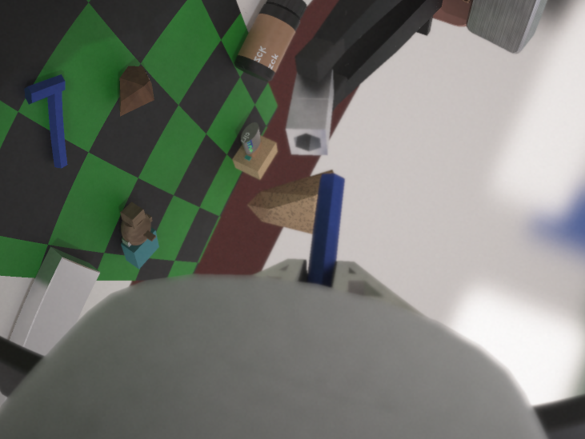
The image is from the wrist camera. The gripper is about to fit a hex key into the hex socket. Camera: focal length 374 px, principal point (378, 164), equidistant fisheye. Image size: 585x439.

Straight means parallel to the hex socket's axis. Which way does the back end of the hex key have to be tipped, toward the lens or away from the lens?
Toward the lens

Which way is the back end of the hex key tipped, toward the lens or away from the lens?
Away from the lens

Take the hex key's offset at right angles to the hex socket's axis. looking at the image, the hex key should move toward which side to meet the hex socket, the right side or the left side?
the left side

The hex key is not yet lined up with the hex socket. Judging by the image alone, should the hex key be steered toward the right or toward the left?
Toward the left

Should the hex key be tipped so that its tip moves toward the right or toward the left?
Its tip should move toward the left.

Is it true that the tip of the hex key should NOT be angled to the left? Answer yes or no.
no

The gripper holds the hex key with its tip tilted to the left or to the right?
The tip is tilted to the right.

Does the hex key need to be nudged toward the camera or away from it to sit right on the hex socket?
Toward it

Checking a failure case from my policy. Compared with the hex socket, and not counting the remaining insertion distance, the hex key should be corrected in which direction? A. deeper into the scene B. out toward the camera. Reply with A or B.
B

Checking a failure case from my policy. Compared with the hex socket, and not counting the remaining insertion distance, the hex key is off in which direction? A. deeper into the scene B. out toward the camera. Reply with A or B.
A

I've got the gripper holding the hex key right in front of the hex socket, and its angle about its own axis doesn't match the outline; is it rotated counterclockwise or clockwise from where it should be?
It's rotated 13° clockwise from where it should be.

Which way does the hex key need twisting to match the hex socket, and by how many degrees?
Counterclockwise, 13°
